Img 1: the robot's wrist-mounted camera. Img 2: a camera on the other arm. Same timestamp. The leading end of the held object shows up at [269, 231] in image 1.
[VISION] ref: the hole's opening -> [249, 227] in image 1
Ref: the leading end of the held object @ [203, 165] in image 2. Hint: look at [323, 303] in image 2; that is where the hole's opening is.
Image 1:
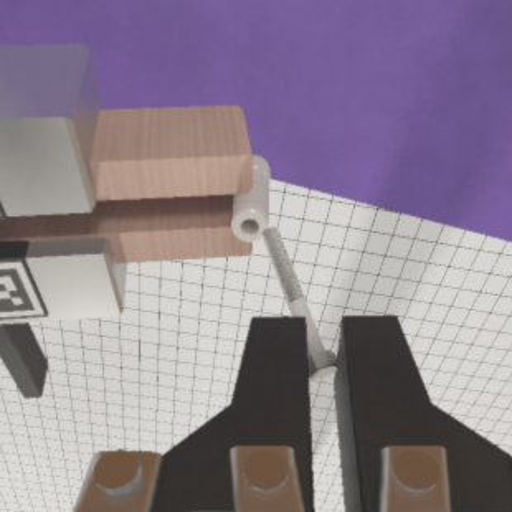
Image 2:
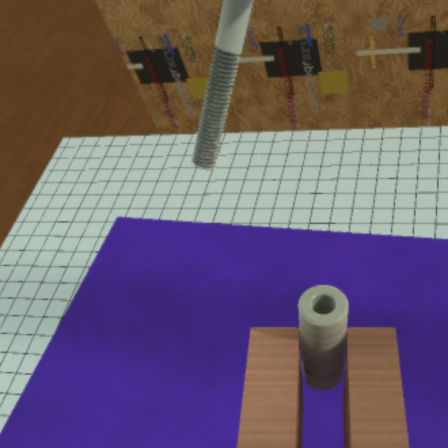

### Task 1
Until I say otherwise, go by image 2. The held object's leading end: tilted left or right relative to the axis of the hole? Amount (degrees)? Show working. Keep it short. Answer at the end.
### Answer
Leading end at [203, 165]
10 mm back along its center line: [220, 82]
If it were straight, that would be at [185, 90]
The difference has a component of 34.0 px right
At about 9.11 px/mm, that's 34.0 / 9.11 = 3.7 mm
Its back end leans asin(3.7 / 10) = 22° that way, so its leading end points left
Answer: Left, 22 degrees

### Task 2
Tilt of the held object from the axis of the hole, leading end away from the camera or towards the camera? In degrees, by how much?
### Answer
Towards, 18 degrees

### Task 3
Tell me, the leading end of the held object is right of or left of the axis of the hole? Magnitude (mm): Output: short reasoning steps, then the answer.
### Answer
Leading end at [203, 165], hole at [323, 303]
Gap along the axis ≈ 23.7 mm
Pushed straight in, it lands at [230, 283]
Its miss has a component of 89.4 px left
Scale that way ≈ 6.24 px/mm
Offset = 89.4 / 6.24 = 14.3 mm
Answer: Left, 14.3 mm

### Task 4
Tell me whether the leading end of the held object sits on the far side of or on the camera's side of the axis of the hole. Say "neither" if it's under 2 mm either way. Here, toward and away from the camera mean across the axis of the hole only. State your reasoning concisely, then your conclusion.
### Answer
Image 2: leading end at [203, 165], hole at [323, 303]
Image 1: leading end at [269, 231], hole at [249, 227]
Let g be the gap along the axis, d the offset away from image 2's camera, and s the offset to the right in image 2
s ≈ -14.3 mm
In image 2 it looks 17.1 mm out along the axis: 0.58 g + 0.8 d + 0.12 s = 17.1
In image 1 it looks 3.2 mm across the axis (right is positive): 0.98 d + 0.2 s = 3.2
Solving: g = 23.9 mm, d = 6.2 mm
Answer: Far side

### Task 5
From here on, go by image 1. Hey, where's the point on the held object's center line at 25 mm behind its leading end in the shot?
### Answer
[322, 370]

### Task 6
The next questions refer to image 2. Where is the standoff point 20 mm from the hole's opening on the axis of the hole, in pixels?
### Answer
[323, 210]

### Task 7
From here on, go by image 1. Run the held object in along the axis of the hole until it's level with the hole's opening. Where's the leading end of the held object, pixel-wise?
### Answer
[270, 158]
